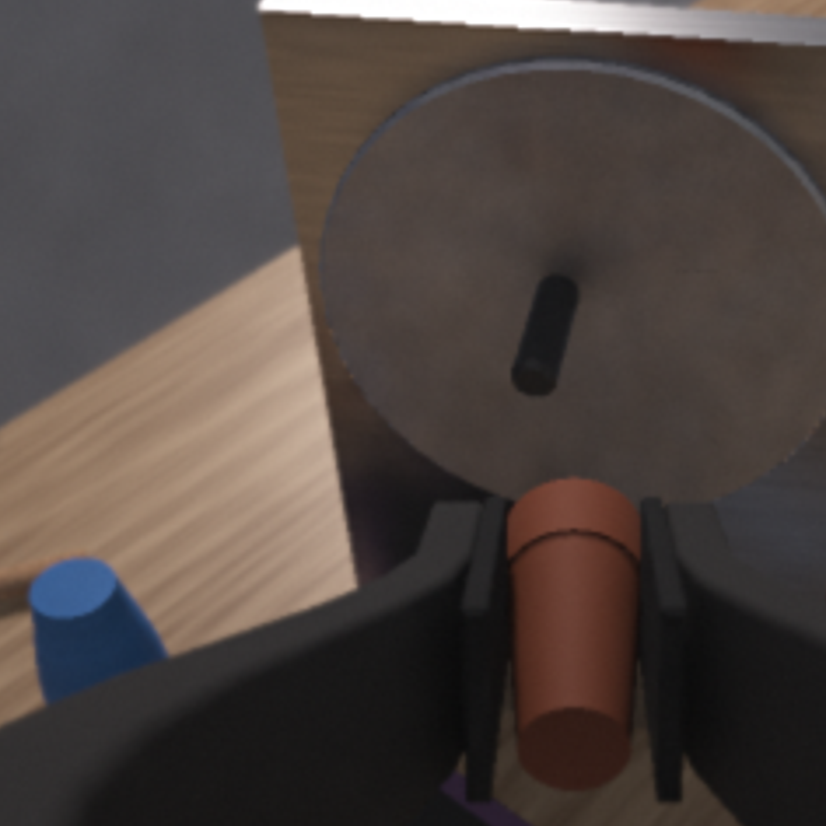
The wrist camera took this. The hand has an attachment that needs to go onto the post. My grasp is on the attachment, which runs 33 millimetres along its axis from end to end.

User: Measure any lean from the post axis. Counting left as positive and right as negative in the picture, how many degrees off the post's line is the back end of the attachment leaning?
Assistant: -7°

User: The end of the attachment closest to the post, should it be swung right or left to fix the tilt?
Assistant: It should be swung right.

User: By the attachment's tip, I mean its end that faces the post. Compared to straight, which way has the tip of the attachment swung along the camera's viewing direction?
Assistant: Away from the camera

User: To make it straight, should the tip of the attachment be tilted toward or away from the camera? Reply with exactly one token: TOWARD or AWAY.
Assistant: TOWARD

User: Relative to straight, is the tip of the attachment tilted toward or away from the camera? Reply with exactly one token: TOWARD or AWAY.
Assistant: AWAY

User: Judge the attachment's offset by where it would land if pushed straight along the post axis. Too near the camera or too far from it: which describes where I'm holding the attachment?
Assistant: Too near the camera.

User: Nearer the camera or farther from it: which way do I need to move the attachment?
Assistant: Farther from it.

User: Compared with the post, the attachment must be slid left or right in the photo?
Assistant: Left
